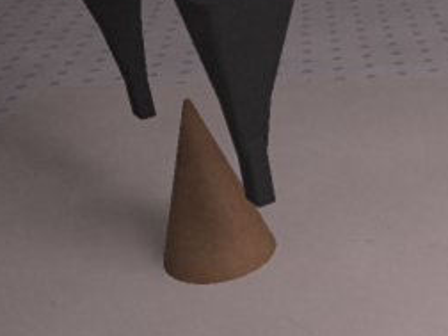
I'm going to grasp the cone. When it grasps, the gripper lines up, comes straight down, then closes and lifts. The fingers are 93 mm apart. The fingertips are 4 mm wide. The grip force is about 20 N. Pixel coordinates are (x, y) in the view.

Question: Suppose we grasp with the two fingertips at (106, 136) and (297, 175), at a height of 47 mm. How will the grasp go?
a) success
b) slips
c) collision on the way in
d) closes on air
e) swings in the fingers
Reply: a
